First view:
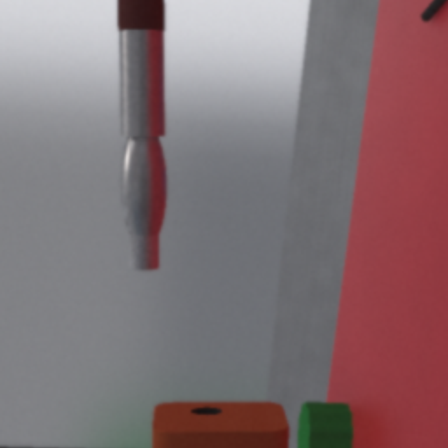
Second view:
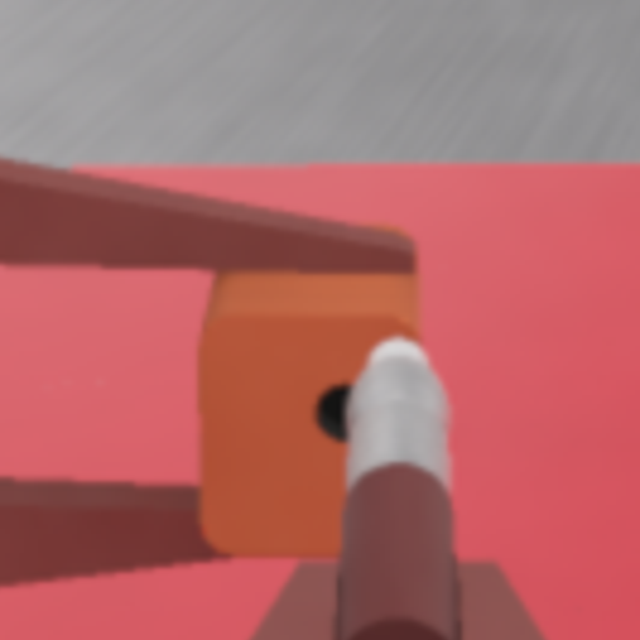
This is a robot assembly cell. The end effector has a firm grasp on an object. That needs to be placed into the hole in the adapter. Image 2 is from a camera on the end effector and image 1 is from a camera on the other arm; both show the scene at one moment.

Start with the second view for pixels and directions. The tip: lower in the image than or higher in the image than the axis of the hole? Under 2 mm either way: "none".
Higher
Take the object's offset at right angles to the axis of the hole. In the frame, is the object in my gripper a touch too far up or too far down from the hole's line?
up
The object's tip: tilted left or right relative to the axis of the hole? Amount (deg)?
0°
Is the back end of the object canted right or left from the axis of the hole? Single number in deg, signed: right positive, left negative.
0
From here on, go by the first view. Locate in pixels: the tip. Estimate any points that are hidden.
(144, 268)
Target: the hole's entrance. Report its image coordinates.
(206, 411)
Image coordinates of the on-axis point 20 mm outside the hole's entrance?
(206, 281)
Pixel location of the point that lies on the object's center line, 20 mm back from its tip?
(142, 133)
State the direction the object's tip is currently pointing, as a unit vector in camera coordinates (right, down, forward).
[0.00, 0.97, 0.25]
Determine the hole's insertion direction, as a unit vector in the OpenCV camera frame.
[0.00, 0.97, 0.25]
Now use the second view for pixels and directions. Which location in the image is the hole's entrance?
(345, 413)
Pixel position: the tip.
(398, 369)
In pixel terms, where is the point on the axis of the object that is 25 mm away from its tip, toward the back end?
(398, 470)
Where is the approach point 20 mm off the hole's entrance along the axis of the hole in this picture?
(341, 488)
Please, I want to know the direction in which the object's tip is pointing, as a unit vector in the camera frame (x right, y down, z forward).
[-0.02, -0.25, 0.97]
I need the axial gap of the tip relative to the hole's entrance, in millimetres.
21
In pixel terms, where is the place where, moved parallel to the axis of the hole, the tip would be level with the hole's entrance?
(398, 297)
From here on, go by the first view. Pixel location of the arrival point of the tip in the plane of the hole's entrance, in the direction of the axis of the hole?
(146, 404)
